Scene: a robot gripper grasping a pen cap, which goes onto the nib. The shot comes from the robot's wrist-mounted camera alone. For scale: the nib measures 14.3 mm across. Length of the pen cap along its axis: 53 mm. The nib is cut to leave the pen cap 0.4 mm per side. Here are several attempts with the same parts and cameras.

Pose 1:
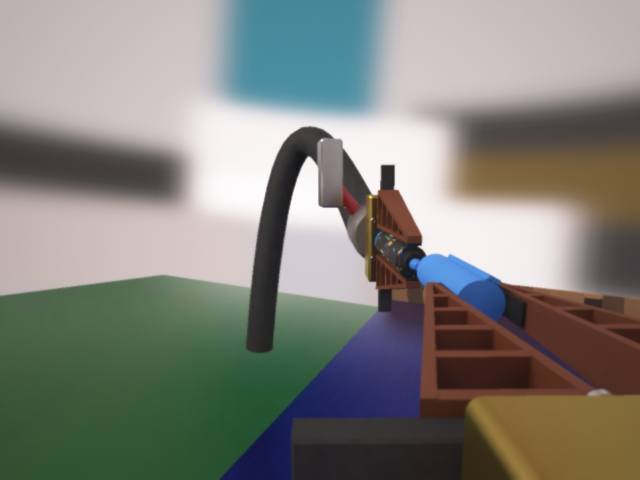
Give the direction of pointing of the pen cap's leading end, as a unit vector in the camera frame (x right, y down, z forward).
[0.00, -0.15, 0.99]

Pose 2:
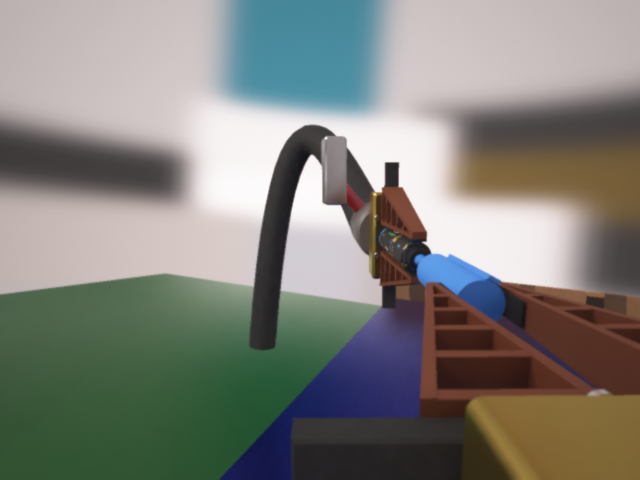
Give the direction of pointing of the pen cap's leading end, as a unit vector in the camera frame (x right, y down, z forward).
[0.00, -0.15, 0.99]

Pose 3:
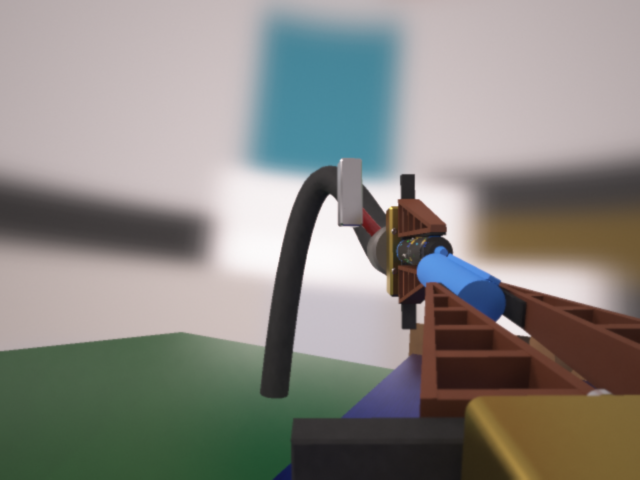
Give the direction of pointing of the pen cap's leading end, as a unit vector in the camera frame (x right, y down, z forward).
[0.00, -0.15, 0.99]

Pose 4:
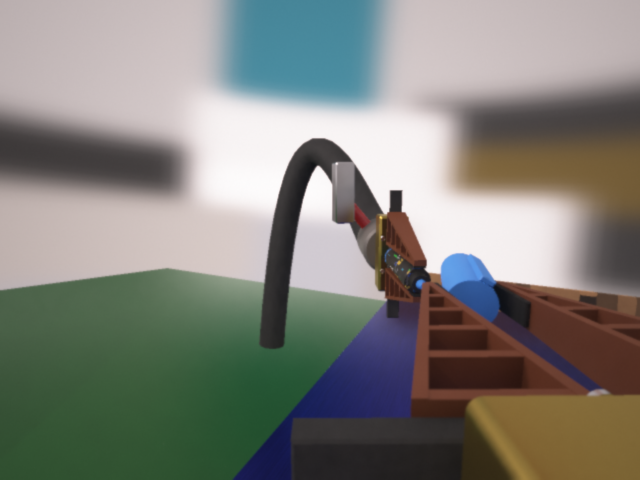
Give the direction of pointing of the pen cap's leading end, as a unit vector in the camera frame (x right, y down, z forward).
[0.29, -0.16, 0.94]
